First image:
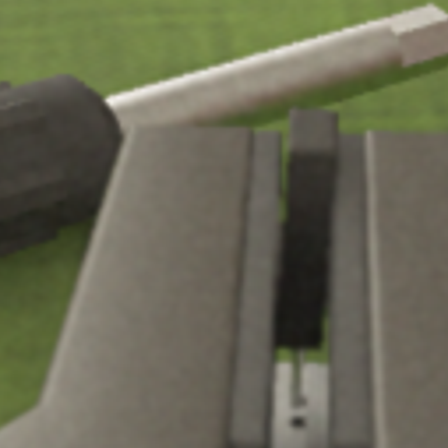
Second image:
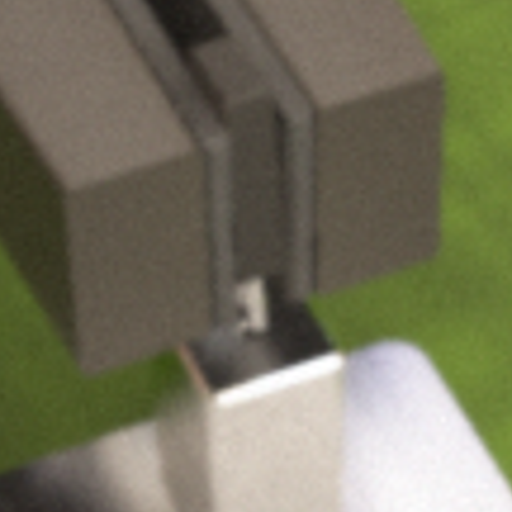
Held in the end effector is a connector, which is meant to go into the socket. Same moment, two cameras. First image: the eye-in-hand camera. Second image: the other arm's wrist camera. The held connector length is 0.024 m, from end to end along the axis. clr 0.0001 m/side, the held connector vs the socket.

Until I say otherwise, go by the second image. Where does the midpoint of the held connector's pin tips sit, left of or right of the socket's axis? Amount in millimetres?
Right, 0.5 mm
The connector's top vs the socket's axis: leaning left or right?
Left
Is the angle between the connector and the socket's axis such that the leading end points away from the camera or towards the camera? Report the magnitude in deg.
Away, 1°
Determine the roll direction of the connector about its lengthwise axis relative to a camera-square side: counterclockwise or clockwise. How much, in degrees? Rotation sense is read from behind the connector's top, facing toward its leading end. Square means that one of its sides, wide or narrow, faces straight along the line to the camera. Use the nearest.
Hard to tell from this view: somewhere between 16° counterclockwise and 46° counterclockwise. A closer look or another angle would help.
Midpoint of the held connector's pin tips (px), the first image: (295,395)
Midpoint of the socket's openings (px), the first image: (298,411)
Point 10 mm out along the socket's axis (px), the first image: (301,307)
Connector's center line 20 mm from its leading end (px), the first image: (310,177)
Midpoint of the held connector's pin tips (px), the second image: (250,313)
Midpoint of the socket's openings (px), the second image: (242,318)
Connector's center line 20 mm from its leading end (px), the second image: (233,113)
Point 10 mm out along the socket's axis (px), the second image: (239,221)
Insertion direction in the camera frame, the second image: [-0.01, 0.69, 0.73]
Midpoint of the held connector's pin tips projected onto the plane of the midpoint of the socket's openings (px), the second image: (250,323)
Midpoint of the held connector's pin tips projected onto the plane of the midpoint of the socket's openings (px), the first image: (295,406)
